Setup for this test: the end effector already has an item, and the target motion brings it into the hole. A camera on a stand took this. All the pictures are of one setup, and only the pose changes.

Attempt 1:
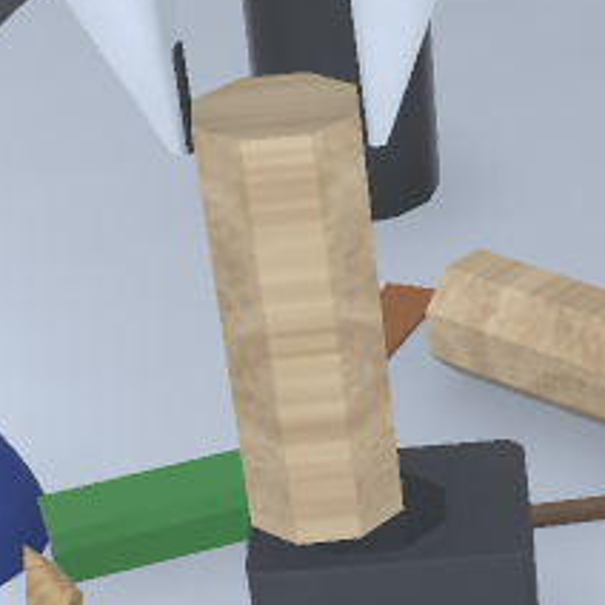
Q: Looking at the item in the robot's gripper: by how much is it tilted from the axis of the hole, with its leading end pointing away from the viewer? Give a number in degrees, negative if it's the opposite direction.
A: 0

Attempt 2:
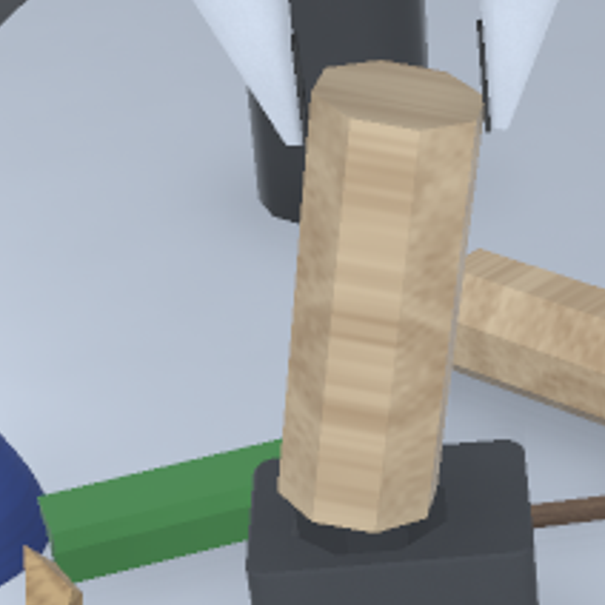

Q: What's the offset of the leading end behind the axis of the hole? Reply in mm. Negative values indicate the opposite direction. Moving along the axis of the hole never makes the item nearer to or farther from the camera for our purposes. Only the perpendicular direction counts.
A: +1.2

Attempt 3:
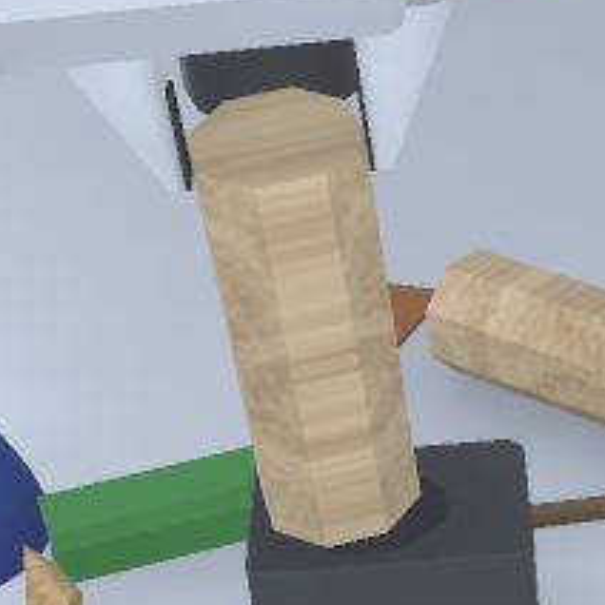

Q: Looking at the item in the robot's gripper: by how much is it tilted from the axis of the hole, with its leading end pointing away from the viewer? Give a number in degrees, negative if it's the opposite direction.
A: +10

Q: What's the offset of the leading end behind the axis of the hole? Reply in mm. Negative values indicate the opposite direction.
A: +3.6

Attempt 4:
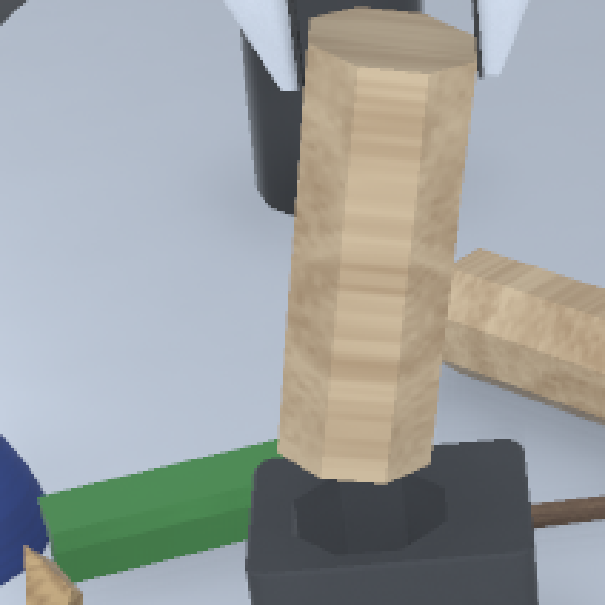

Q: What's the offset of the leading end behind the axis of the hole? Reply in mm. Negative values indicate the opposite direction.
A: +4.3

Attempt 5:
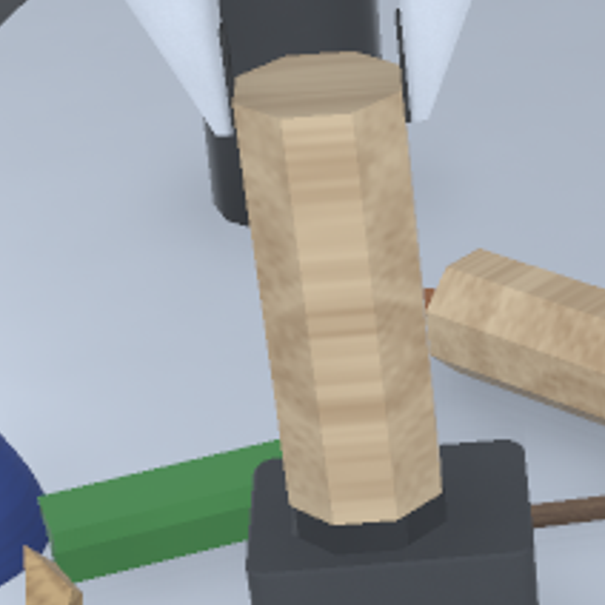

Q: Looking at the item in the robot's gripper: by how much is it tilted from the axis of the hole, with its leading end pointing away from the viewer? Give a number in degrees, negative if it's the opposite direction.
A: 0

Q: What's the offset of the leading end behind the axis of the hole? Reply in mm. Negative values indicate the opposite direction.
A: 0.0

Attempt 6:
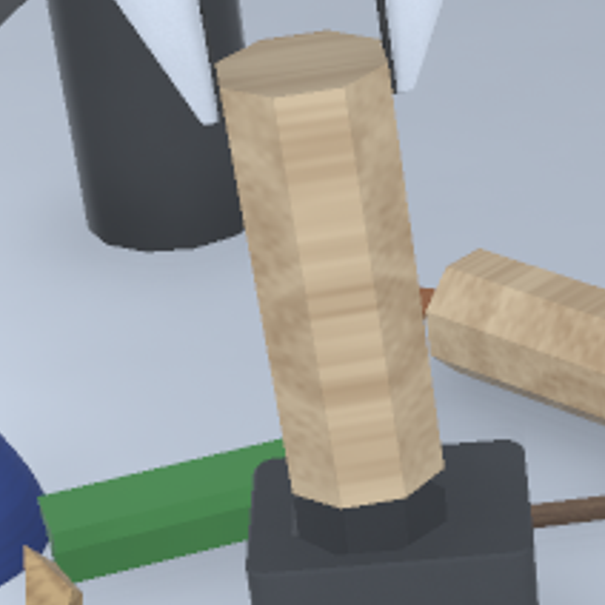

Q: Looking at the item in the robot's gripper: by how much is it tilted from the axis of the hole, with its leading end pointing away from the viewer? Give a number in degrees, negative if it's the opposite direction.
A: -1

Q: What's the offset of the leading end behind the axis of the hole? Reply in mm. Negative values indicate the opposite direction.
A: +0.3

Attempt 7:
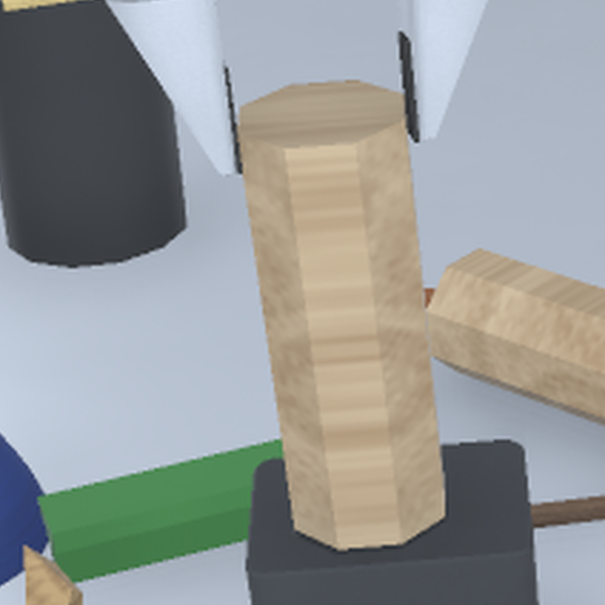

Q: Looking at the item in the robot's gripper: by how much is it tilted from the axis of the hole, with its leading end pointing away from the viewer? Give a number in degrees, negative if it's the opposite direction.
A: 0

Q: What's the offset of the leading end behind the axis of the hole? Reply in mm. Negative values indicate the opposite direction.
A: +0.1

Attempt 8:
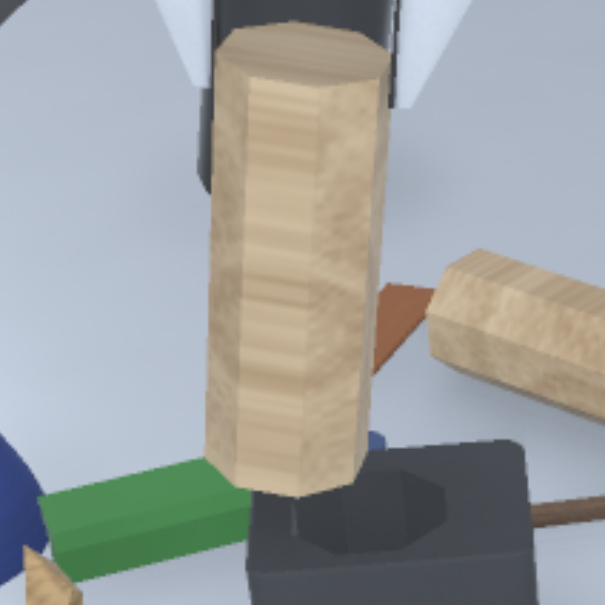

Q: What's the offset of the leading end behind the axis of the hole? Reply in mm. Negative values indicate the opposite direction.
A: +7.6
